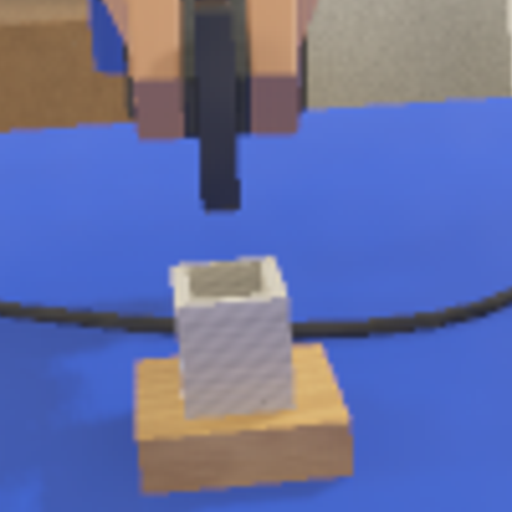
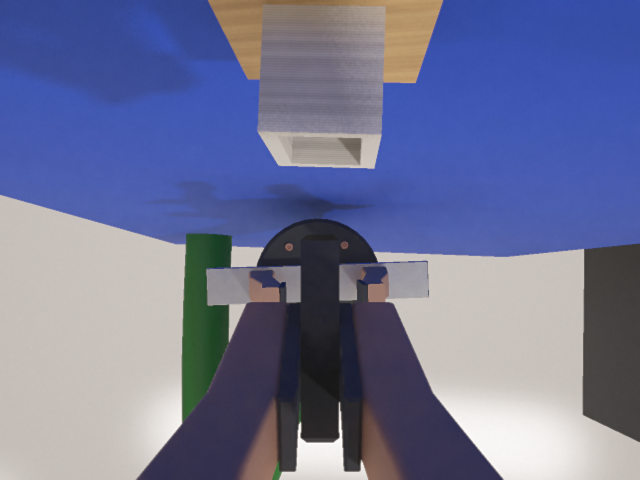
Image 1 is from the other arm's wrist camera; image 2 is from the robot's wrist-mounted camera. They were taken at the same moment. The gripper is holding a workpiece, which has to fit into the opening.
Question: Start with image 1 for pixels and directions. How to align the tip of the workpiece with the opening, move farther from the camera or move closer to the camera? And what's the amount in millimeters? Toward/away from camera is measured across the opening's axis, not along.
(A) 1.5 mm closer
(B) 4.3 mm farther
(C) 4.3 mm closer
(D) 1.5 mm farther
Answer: B
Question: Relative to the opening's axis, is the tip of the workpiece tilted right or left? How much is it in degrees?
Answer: left, 2°
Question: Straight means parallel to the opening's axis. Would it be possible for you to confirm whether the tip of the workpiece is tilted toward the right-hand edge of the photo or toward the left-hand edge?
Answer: It is tilted toward the left-hand edge.
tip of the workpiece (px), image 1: [220, 204]
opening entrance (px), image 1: [227, 280]
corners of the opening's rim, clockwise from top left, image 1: [186, 267], [259, 261], [270, 294], [191, 300]
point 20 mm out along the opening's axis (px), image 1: [218, 167]
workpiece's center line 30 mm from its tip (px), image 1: [213, 27]
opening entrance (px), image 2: [323, 152]
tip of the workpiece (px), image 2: [320, 237]
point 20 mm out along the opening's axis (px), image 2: [318, 267]
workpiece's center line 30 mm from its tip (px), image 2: [320, 407]
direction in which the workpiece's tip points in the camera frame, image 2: [0.00, -1.00, 0.06]
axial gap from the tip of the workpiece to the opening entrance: 14.5 mm
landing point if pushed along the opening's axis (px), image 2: [322, 157]
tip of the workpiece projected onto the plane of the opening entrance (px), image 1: [227, 286]
